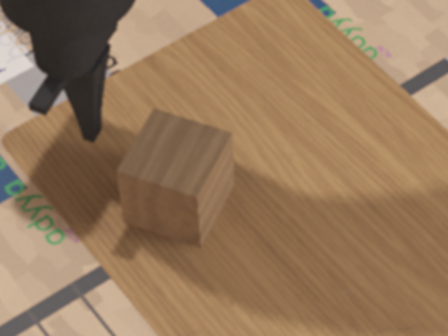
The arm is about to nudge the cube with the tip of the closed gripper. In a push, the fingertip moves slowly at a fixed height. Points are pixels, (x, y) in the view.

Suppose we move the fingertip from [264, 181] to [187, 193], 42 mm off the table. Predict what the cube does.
It slides, and turns clockwise by about 20° (seen from above).
